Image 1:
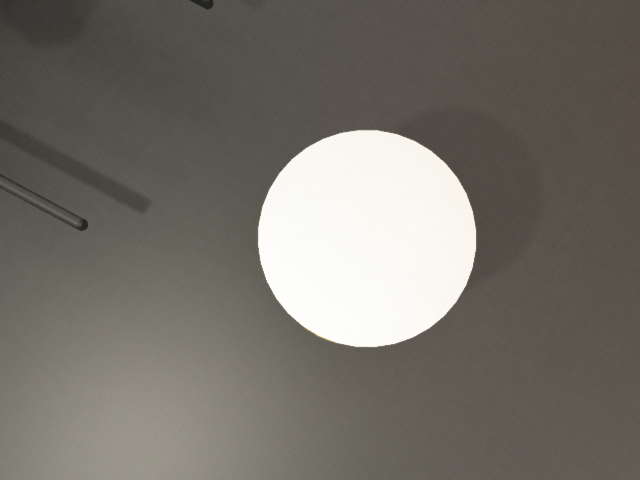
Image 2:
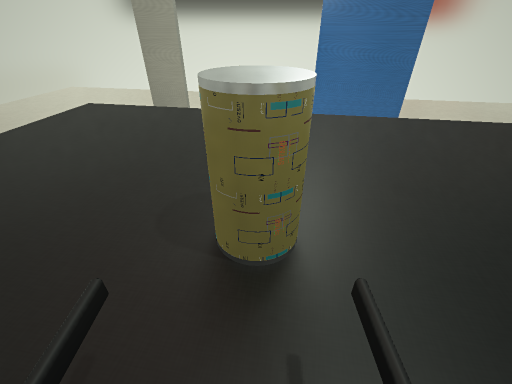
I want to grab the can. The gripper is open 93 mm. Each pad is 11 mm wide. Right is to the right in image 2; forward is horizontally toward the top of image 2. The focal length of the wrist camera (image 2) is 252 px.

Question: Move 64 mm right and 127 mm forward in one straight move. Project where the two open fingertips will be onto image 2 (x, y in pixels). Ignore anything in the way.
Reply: [264, 149] and [380, 149]

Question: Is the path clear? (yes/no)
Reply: no

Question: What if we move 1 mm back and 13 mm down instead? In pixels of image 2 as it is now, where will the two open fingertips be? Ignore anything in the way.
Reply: [117, 308] and [347, 308]

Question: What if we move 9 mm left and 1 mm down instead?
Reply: [85, 287] and [328, 287]

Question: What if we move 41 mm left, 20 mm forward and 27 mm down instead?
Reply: [63, 286] and [247, 286]

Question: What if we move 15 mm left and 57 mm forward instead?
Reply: [131, 199] and [293, 199]

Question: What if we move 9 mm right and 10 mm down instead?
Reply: [137, 301] and [367, 301]

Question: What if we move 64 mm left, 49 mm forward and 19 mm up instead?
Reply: [16, 177] and [201, 177]
